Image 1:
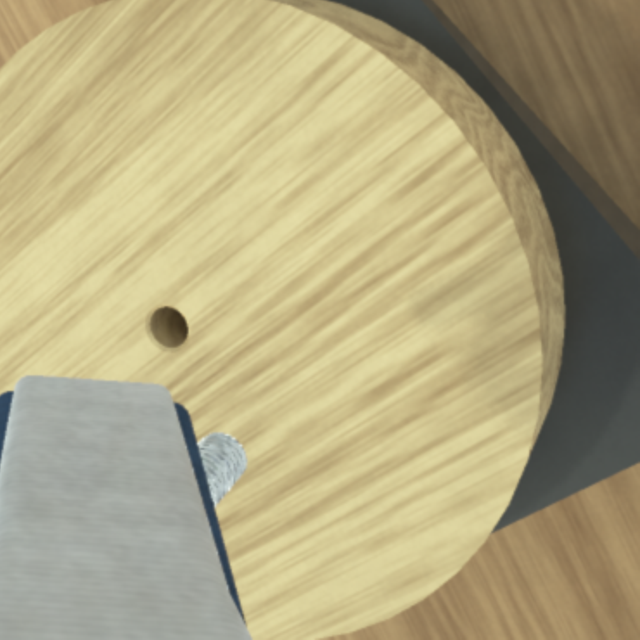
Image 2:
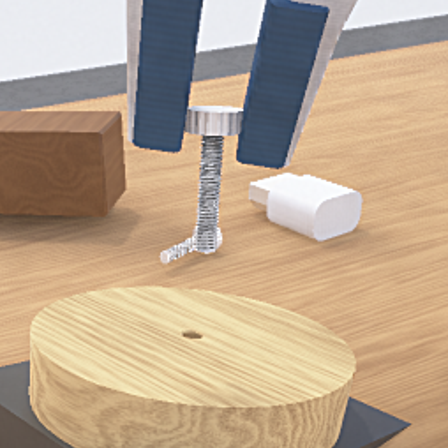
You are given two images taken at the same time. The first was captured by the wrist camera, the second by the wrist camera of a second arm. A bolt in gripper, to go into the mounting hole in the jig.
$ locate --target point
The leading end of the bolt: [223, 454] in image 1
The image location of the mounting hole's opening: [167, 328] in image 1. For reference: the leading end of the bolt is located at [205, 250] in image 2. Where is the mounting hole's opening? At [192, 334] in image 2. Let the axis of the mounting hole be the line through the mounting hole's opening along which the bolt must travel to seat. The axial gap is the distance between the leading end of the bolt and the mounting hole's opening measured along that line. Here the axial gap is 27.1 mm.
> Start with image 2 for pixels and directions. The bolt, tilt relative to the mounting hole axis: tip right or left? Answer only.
right
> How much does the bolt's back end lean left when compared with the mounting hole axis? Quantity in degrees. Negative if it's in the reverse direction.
+4
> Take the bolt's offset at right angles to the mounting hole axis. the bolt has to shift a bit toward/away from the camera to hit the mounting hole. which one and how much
away, 20.1 mm
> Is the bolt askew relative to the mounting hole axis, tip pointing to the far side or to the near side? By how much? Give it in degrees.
1° to the far side
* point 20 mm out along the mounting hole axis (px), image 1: [85, 377]
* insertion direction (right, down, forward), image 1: [0.53, -0.20, 0.82]
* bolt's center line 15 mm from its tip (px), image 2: [210, 179]
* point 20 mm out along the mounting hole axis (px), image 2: [202, 258]
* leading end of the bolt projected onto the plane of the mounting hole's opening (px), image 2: [190, 362]
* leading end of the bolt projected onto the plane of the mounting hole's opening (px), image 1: [318, 367]
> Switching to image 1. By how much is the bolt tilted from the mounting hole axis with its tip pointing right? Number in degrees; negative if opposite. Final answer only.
-1
